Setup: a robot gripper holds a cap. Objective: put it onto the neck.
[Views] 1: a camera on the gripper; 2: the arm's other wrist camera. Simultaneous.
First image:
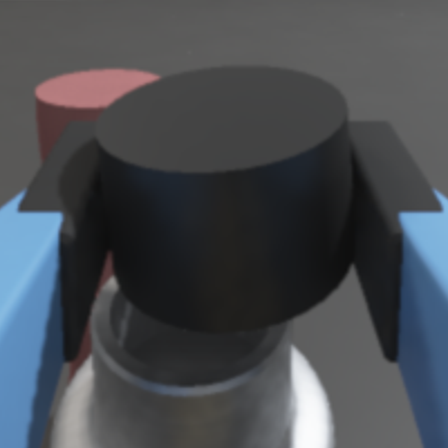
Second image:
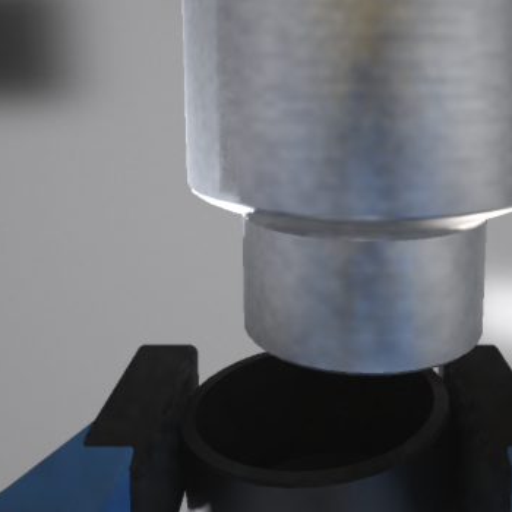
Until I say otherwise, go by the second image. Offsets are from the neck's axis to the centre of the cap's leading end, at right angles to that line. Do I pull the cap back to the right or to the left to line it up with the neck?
right
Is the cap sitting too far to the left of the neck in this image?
Yes
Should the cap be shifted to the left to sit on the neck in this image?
No
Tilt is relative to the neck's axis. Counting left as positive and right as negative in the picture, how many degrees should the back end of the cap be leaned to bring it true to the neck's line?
5°
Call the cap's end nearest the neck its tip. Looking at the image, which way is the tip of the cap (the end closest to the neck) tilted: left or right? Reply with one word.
left
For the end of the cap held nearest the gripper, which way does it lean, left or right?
right
